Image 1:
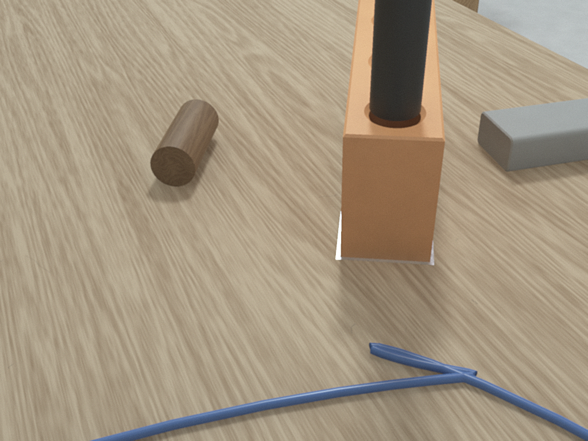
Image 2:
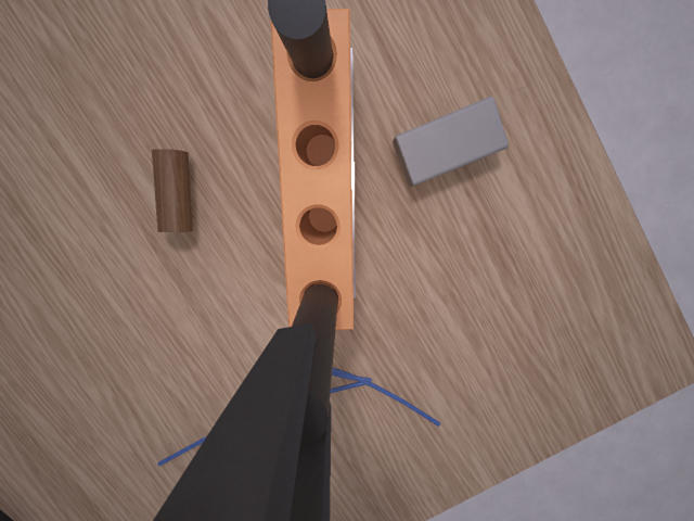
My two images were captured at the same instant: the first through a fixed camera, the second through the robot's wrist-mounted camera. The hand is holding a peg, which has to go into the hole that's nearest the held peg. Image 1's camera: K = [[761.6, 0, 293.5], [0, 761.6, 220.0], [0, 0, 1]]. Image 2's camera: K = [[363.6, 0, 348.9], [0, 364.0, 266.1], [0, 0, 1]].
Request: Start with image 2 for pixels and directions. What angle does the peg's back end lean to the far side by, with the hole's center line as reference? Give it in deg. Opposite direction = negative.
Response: -0.3
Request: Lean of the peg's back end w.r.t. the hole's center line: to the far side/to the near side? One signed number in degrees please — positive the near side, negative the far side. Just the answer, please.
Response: 0.3
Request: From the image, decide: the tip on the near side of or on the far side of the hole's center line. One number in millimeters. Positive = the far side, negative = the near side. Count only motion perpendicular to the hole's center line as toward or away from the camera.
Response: 0
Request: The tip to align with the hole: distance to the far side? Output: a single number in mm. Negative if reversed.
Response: 0
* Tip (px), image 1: x=395, y=107
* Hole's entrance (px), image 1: x=395, y=111
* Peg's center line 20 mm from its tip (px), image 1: x=398, y=62
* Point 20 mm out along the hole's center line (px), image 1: x=398, y=67
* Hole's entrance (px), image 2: x=320, y=300
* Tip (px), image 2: x=320, y=301
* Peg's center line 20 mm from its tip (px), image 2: x=317, y=314
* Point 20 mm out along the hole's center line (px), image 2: x=317, y=313
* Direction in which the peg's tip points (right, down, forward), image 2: [0.00, -0.24, 0.97]
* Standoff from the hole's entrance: 2 mm
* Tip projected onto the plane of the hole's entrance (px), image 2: x=320, y=300
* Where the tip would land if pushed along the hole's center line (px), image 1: x=394, y=111
